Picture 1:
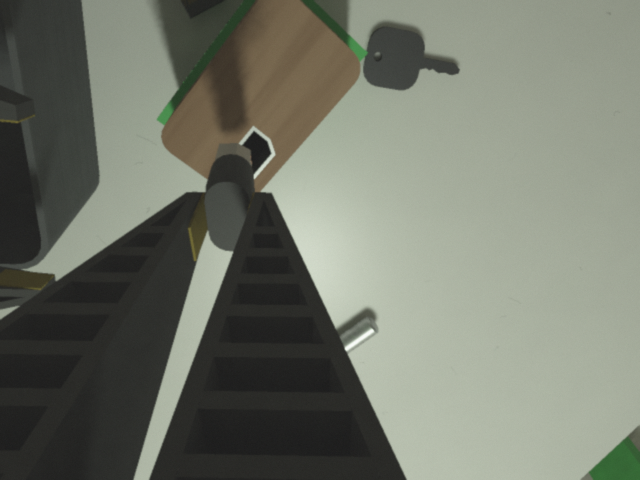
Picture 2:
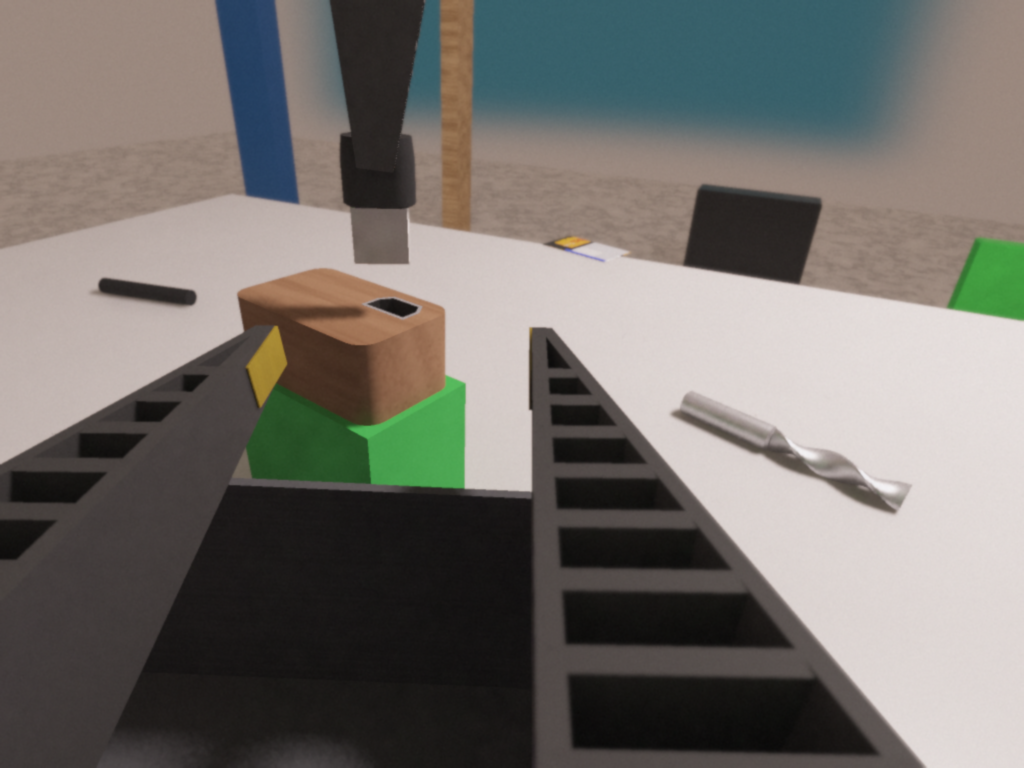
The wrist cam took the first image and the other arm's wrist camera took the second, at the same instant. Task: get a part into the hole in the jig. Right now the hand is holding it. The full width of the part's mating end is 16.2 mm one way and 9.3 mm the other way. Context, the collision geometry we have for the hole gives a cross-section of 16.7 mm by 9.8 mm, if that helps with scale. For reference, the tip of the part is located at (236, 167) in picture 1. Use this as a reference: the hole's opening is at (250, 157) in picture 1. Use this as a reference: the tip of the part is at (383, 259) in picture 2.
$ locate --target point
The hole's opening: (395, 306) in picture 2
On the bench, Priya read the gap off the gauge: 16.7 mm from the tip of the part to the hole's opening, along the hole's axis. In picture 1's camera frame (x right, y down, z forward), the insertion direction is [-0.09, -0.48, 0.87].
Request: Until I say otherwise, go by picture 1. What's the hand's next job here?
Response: Twist the part 42 degrees clockwise, as seen from its back end. Move the part 3.8 mm right and 1.9 mm to the far side. Then guide it straight in.
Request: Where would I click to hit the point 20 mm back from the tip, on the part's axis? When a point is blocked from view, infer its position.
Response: (232, 193)
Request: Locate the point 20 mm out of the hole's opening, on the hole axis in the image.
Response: (248, 179)
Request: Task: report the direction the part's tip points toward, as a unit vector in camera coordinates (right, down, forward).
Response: [-0.09, -0.48, 0.87]
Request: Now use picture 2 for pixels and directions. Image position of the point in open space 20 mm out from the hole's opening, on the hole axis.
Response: (392, 246)
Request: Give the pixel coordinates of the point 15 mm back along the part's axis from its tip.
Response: (380, 210)
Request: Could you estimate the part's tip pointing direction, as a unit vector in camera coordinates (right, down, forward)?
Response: [-0.05, 0.87, 0.48]
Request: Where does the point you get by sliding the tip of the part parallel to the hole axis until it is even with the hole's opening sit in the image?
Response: (386, 310)
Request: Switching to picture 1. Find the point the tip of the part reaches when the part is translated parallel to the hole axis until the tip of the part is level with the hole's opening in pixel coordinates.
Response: (239, 150)
